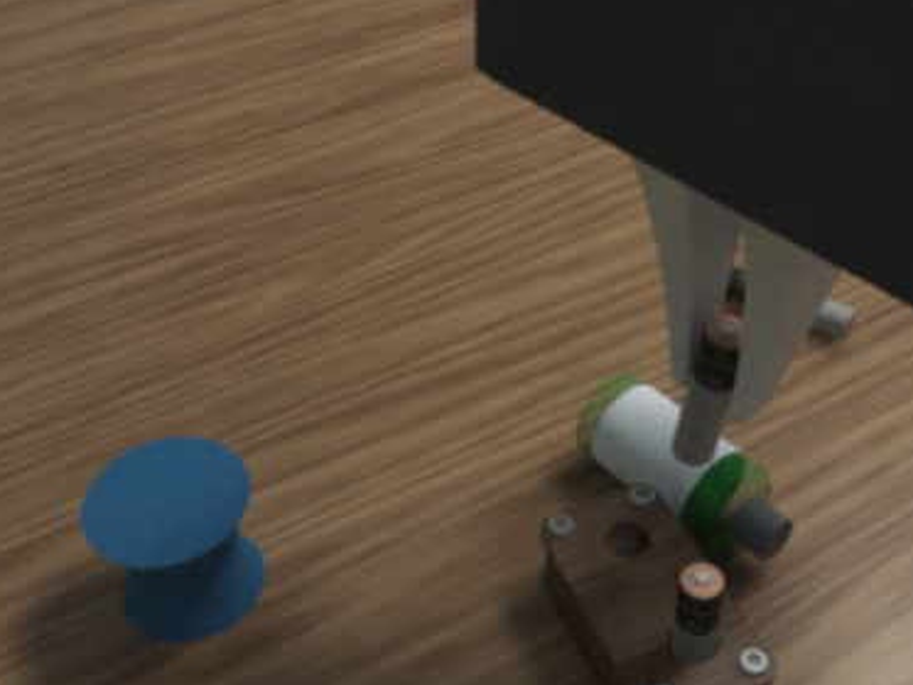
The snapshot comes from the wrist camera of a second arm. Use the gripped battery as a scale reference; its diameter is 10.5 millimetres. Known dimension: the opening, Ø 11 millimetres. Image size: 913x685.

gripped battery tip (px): (692, 449)
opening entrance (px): (628, 538)
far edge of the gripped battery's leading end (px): (694, 432)
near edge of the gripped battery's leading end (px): (691, 466)
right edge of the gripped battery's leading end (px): (713, 452)
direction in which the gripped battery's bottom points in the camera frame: [-0.06, 0.65, 0.76]
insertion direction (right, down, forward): [0.02, 0.74, 0.67]
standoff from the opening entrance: 35.6 mm
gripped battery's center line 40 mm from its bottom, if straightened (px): (706, 325)
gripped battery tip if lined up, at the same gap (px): (635, 446)
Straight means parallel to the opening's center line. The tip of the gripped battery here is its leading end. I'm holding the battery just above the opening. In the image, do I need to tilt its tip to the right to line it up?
Yes
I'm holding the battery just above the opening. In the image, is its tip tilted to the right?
No
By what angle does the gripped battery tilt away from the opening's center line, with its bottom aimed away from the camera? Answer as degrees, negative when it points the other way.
7
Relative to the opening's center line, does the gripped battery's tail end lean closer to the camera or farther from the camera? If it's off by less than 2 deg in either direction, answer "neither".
closer
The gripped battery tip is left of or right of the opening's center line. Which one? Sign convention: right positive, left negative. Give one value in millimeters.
13.7
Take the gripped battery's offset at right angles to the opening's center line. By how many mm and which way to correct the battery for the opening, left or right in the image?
13.7 mm left
